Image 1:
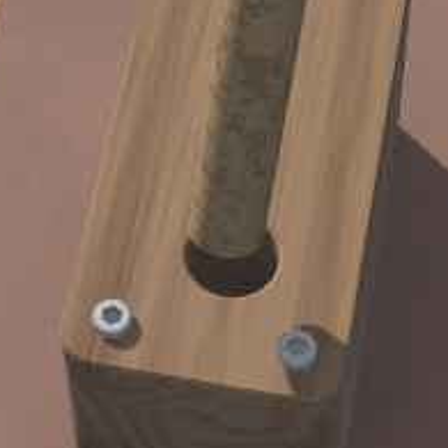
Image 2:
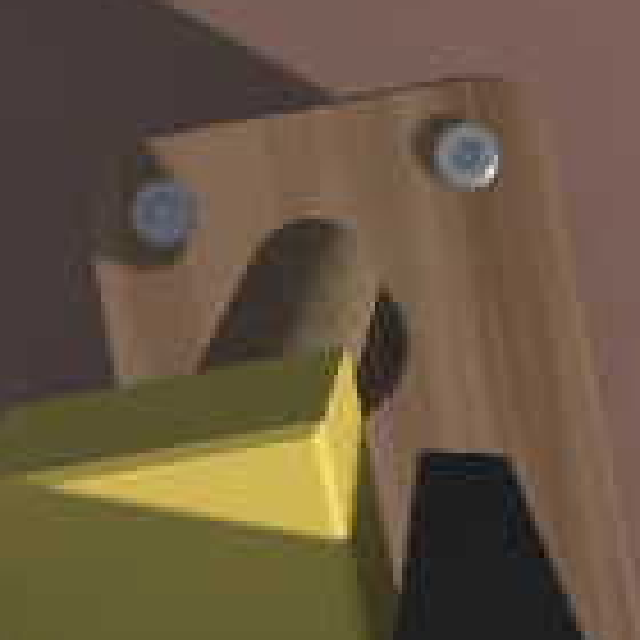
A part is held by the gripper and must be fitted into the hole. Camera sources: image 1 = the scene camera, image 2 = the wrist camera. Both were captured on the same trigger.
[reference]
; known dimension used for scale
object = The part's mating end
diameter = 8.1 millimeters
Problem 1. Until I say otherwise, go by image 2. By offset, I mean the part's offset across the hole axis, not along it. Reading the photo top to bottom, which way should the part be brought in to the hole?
Toward the bottom

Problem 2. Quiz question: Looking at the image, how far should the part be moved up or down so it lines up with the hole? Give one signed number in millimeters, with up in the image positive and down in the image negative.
-2.5 mm

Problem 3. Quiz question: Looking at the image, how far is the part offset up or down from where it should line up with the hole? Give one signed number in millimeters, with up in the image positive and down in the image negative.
+2.5 mm

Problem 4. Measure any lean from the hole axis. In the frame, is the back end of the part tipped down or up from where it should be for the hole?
down
